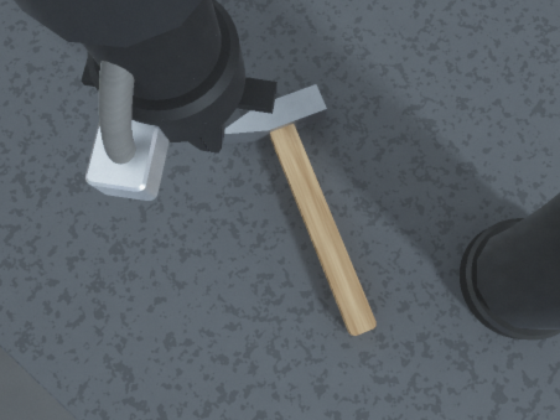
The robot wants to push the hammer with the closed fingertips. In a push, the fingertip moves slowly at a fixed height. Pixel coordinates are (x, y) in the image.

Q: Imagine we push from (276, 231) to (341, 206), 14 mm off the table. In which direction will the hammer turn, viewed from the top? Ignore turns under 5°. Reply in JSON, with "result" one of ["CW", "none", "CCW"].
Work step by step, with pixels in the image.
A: In the image, it goes mostly right.
The center of mass is at (284, 128).
The push's line passes below the center of mass.
Pushing right, below the center of mass, turns it counterclockwise.
Answer: {"result": "CCW"}
